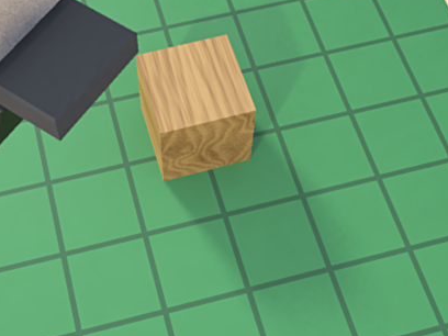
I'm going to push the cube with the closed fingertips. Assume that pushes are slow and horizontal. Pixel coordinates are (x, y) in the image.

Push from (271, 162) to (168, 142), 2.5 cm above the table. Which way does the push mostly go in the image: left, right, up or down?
left

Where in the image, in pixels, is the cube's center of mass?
(194, 109)

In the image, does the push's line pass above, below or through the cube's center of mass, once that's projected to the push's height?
Below it

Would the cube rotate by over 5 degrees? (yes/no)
yes
